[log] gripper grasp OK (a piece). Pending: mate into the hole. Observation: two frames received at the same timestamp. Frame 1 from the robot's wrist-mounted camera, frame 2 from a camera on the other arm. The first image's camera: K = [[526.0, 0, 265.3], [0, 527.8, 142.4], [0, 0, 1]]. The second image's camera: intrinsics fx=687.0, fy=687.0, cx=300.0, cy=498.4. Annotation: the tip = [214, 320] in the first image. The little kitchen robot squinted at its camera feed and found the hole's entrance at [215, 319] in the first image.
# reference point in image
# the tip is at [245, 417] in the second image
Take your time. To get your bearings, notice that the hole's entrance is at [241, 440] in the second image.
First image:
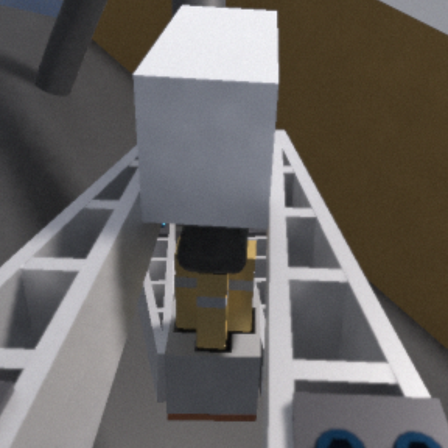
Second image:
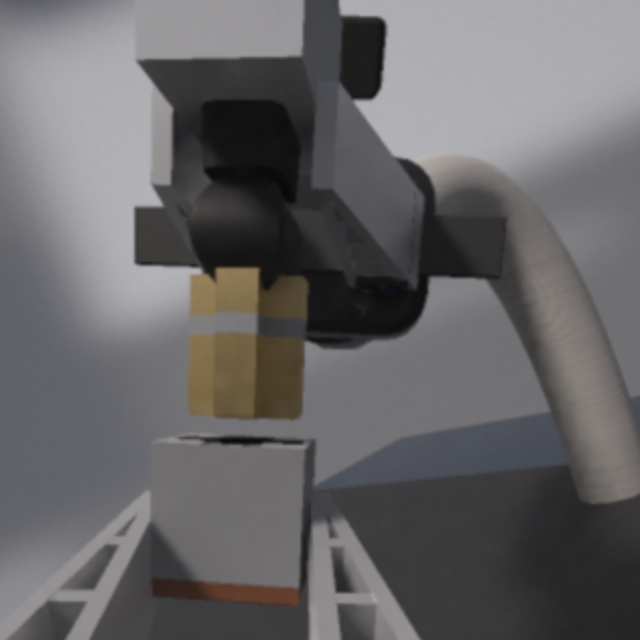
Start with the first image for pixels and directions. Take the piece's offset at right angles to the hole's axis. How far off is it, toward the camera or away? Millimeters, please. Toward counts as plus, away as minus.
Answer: +5 mm
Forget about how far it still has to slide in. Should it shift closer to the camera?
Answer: No
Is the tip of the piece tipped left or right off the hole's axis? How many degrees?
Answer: 0 degrees
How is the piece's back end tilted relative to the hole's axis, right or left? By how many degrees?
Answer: 0 degrees
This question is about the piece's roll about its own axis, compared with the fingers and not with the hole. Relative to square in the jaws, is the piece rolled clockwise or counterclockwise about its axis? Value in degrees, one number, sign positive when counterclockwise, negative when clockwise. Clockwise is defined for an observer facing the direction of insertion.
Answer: 0
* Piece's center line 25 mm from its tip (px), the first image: [216, 256]
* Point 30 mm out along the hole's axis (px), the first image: [217, 244]
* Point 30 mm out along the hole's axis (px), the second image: [245, 288]
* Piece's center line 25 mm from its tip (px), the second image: [249, 294]
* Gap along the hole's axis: 5 mm
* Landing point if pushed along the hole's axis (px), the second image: [245, 438]
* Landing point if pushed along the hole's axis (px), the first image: [214, 330]
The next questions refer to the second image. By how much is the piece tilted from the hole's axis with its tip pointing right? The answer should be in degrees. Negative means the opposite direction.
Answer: 0
